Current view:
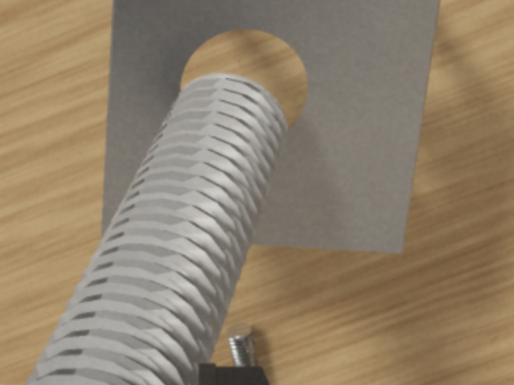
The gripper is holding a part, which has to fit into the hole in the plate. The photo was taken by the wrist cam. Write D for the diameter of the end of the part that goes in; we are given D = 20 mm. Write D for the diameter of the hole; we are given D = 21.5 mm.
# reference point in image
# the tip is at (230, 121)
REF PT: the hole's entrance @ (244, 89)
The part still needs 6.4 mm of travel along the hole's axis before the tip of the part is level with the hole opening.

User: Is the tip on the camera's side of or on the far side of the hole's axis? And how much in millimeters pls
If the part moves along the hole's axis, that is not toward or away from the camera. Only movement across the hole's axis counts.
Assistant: far side, 3 mm
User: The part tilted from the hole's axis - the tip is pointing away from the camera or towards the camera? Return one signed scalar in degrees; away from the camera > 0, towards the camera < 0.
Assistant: -10
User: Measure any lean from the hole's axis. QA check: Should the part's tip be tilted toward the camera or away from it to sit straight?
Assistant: The tip should be tilted 10° away from the camera.
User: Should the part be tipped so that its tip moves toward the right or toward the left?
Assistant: Its tip should move toward the left.
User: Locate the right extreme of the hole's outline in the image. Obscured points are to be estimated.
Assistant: (308, 83)
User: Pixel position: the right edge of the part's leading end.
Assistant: (284, 124)
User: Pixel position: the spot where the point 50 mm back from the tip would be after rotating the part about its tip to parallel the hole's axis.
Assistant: (243, 280)
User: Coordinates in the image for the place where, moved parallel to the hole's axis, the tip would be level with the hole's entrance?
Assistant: (229, 106)
